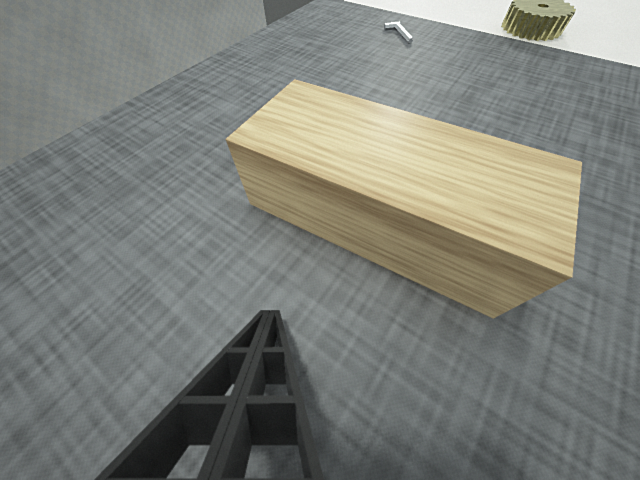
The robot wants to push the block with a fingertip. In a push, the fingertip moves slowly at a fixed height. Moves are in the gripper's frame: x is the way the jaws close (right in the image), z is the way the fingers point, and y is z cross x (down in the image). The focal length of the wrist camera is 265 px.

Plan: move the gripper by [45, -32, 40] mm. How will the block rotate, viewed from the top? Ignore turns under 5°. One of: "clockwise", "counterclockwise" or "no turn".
no turn
